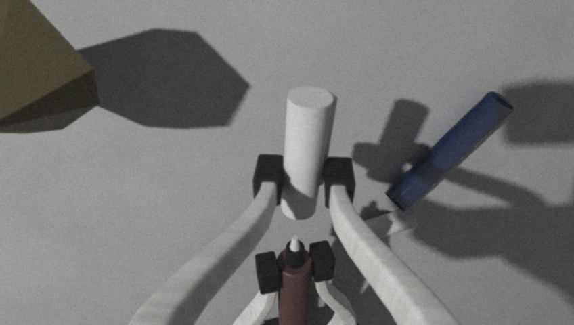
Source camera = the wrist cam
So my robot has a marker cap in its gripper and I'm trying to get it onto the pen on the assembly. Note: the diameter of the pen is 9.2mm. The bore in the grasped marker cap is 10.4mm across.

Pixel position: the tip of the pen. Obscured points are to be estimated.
(295, 237)

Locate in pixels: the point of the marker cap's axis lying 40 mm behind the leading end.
(307, 123)

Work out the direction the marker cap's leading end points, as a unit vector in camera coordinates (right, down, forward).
[-0.05, 0.77, 0.64]

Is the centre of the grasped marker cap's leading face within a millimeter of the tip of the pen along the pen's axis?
No

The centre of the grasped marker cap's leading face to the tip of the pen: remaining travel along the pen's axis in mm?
17.8 mm

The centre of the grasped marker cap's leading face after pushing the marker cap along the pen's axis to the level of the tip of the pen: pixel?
(297, 235)

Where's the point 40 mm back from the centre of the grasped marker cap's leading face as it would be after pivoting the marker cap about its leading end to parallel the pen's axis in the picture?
(301, 121)

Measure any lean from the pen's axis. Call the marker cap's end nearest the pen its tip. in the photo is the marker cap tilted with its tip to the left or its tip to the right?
left

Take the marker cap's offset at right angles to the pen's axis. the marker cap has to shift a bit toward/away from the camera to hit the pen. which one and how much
toward, 1.1 mm

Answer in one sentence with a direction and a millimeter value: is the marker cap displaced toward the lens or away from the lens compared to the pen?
It is displaced 1.1 mm away from the lens.
